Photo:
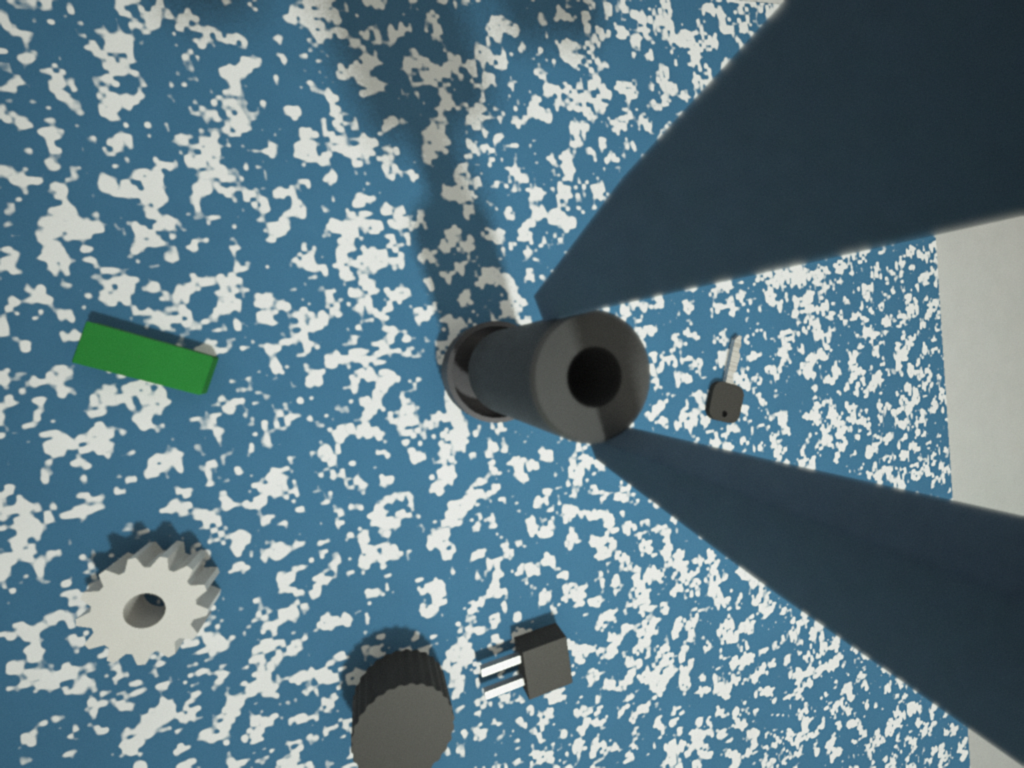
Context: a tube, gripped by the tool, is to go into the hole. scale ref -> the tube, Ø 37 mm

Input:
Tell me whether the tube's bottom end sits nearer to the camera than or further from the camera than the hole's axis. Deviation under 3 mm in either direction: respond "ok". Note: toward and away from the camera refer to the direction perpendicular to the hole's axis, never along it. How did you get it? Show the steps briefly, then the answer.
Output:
Tip at (509, 371), hole at (497, 372)
Gap along the axis ≈ 11.4 mm
Pushed straight in, it lands at (502, 371)
Its miss has a component of 4.5 px further from the camera
Scale that way ≈ 2.09 px/mm
Offset = 4.5 / 2.09 = 2.2 mm
Answer: ok
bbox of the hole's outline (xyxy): [452, 326, 540, 417]
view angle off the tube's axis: 18°
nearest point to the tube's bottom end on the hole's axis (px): (505, 372)
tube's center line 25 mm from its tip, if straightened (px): (529, 372)
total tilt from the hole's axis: 0°
